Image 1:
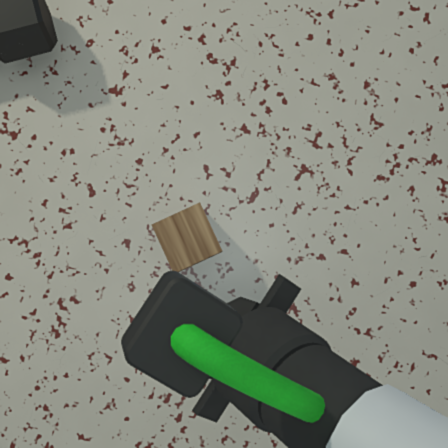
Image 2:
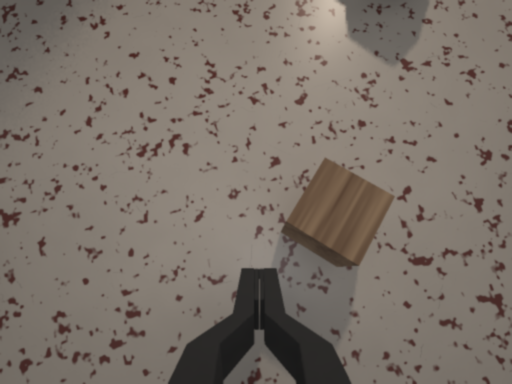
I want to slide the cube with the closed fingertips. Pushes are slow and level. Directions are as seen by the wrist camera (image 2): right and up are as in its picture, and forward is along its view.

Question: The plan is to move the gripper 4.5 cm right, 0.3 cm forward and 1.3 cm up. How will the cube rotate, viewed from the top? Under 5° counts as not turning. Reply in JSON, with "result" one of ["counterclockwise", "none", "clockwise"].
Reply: {"result": "counterclockwise"}
